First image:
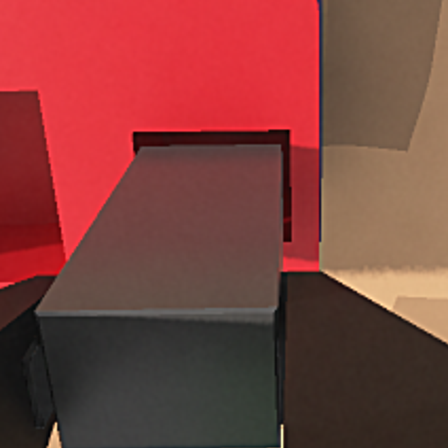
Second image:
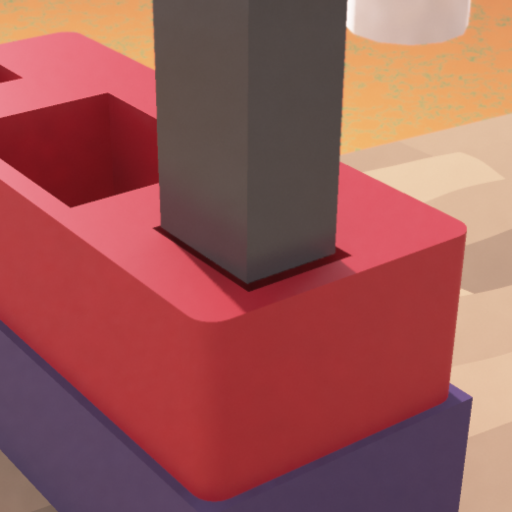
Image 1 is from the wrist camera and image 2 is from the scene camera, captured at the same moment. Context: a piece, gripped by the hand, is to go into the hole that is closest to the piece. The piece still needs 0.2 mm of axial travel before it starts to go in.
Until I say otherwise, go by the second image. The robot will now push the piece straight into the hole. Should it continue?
Yes. It's lined up and straight, so guide it straight in.

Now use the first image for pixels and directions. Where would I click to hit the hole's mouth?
(214, 188)

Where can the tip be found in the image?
(214, 193)

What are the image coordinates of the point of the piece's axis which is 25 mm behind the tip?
(204, 231)

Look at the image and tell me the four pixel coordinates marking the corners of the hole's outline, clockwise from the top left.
(131, 132), (290, 129), (292, 241), (144, 244)

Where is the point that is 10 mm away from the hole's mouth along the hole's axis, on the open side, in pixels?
(210, 203)

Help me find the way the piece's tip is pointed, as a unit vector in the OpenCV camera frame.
[-0.01, -0.47, 0.88]

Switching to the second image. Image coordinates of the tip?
(246, 241)

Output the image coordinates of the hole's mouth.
(249, 241)

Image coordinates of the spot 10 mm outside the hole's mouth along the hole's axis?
(250, 197)

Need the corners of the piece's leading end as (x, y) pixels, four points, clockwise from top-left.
(164, 229), (244, 204), (331, 255), (247, 283)

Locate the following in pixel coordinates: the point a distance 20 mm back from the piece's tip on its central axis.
(246, 151)

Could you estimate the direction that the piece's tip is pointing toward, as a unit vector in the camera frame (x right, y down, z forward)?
[0.00, 0.84, 0.54]

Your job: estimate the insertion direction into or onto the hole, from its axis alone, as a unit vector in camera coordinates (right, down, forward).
[0.00, 0.84, 0.54]

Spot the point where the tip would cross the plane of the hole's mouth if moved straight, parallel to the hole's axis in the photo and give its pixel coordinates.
(246, 242)

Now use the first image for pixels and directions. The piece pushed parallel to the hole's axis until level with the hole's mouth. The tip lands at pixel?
(214, 193)

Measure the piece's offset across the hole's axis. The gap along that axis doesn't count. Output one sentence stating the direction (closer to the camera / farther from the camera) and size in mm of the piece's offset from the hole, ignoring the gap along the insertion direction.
The piece is 0.9 mm farther from the camera.

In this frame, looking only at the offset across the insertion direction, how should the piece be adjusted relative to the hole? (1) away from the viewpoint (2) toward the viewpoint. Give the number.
2
